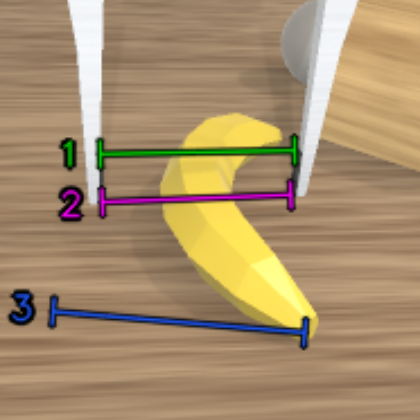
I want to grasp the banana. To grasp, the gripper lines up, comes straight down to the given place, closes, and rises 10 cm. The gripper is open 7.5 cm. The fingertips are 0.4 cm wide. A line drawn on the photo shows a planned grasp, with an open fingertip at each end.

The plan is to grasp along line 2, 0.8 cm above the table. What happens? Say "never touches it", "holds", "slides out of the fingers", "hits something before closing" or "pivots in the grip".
holds
